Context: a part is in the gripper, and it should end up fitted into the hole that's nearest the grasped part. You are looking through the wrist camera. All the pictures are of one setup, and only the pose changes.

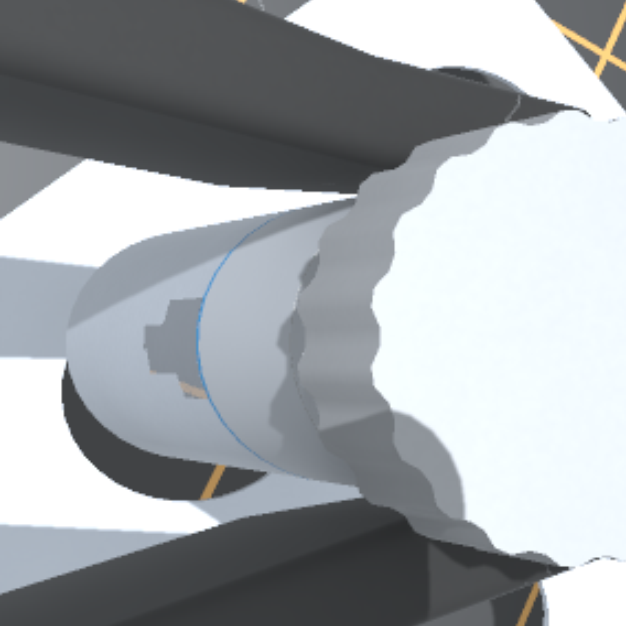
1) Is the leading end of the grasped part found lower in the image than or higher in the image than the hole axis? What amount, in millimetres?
higher, 5.9 mm
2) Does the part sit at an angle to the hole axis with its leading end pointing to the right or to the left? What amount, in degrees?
left, 7 degrees
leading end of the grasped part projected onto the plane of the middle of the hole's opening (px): (171, 347)

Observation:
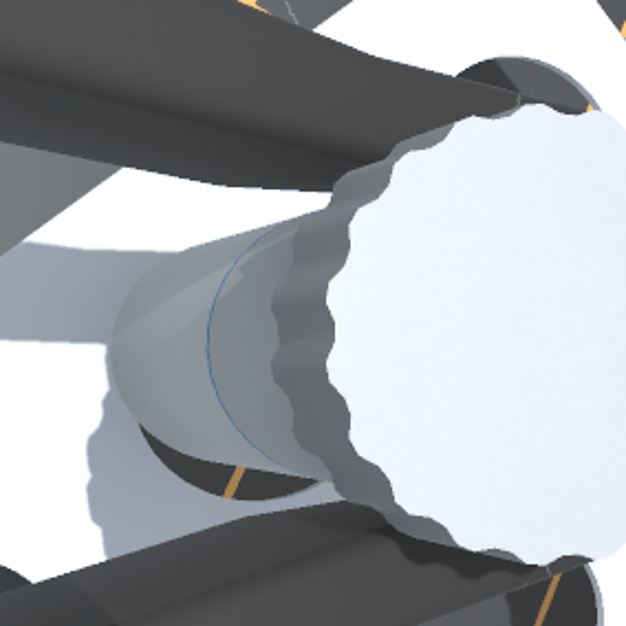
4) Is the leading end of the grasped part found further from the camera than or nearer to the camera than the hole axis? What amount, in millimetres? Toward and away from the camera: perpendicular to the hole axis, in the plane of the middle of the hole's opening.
nearer, 4.0 mm
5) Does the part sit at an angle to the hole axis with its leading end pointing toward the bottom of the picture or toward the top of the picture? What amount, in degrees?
0 degrees
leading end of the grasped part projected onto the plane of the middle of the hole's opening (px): (229, 352)

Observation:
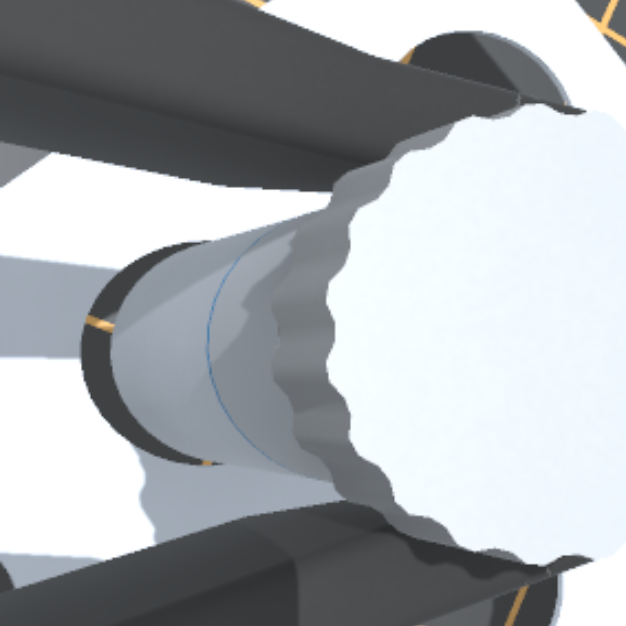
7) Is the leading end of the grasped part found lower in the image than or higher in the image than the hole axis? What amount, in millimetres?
0.0 mm
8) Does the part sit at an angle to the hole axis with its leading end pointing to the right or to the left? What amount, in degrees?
0 degrees
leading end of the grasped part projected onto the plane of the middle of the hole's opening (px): (213, 353)

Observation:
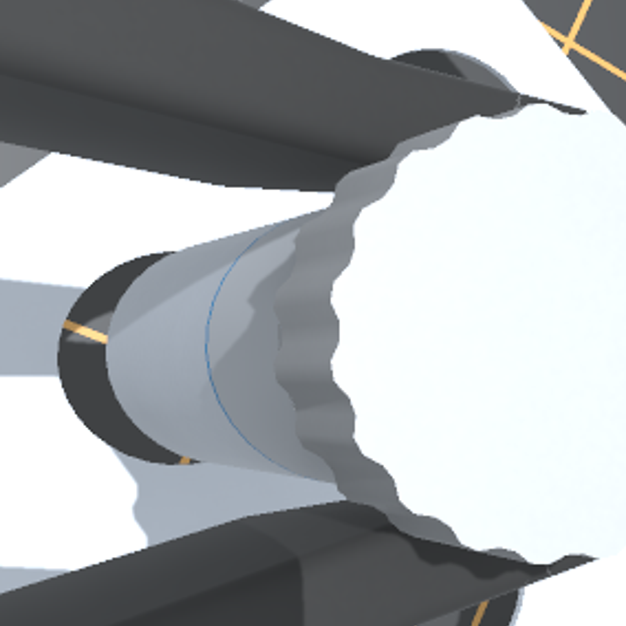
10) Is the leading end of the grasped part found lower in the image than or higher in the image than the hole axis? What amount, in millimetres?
higher, 0.4 mm
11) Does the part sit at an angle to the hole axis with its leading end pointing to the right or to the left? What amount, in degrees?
0 degrees
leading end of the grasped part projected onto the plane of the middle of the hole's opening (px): (185, 355)

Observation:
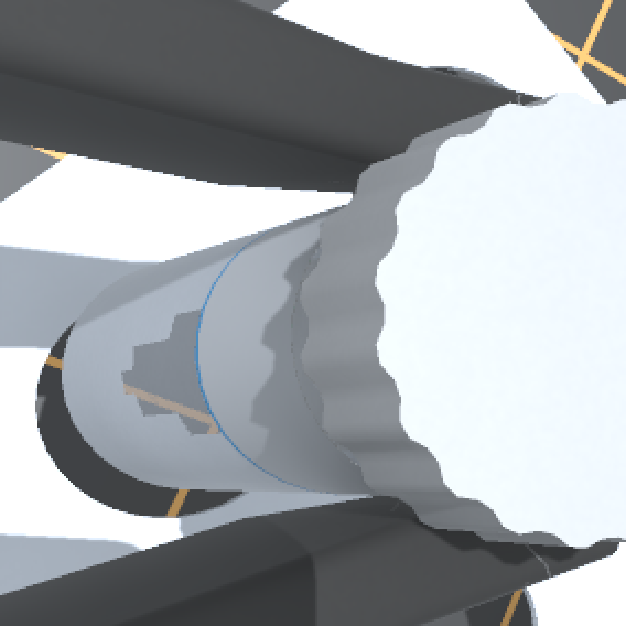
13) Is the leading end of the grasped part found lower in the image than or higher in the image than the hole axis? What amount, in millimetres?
higher, 3.6 mm
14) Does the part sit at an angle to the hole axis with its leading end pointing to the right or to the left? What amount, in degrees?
left, 5 degrees
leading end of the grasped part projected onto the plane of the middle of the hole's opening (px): (172, 374)

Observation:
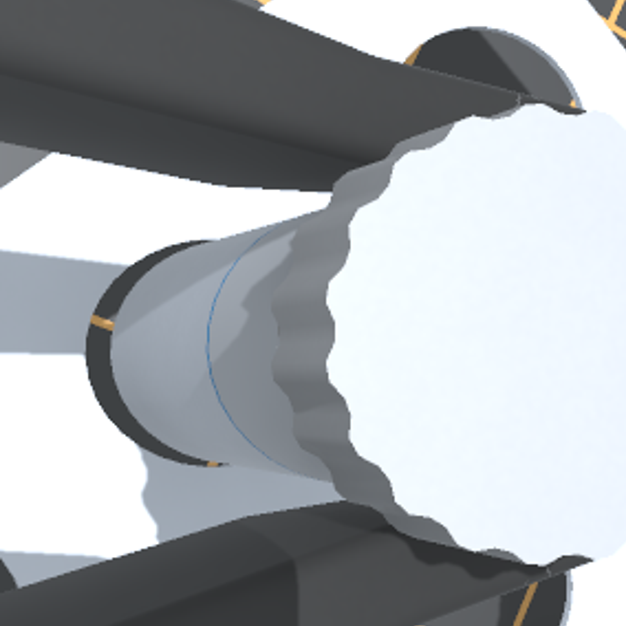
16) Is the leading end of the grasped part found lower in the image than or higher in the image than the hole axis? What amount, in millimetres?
0.0 mm
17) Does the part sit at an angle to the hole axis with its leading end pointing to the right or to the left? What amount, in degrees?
0 degrees
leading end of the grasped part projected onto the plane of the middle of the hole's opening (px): (219, 352)

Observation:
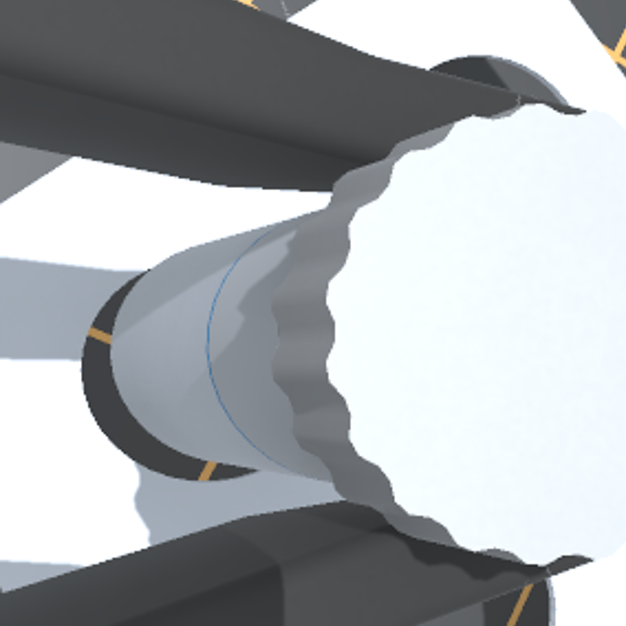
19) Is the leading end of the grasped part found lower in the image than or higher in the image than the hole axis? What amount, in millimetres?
higher, 2.1 mm
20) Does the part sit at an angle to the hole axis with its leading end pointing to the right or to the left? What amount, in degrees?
0 degrees
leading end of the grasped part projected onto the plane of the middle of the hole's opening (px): (214, 353)

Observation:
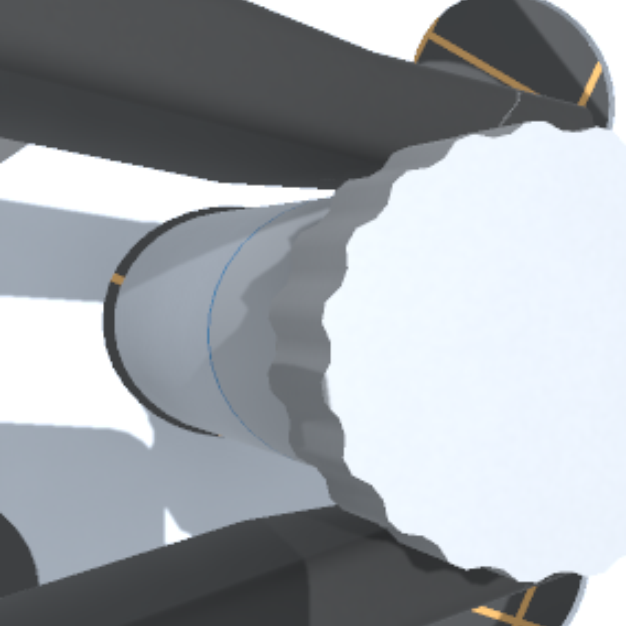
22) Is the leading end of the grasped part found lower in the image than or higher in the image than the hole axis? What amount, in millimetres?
0.0 mm
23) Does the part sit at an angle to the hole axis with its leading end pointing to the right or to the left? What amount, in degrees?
0 degrees
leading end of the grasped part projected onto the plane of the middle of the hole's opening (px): (233, 322)
